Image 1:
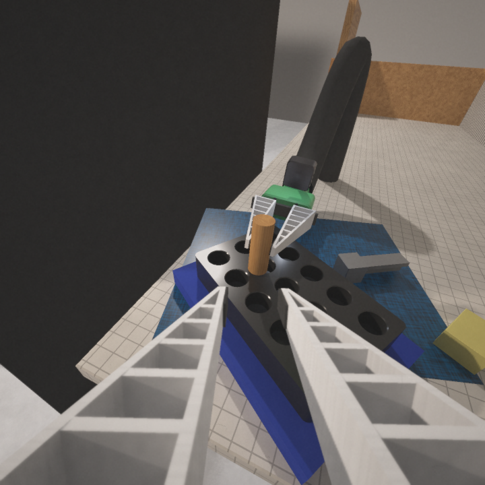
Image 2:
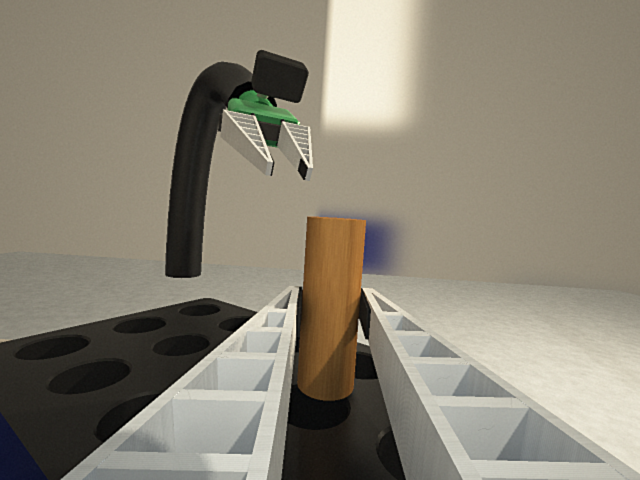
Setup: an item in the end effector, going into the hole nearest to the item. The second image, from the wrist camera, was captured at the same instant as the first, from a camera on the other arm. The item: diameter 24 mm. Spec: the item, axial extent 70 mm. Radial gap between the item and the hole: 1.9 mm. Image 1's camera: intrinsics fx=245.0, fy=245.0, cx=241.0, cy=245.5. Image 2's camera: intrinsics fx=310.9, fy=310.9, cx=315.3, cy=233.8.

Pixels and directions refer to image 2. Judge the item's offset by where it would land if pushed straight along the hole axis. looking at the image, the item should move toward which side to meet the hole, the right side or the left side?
the left side
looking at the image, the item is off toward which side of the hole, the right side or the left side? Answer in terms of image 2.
the right side
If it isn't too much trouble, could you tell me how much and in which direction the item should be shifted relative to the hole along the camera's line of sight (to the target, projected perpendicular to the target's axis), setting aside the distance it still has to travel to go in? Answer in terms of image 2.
12.0 mm toward the camera
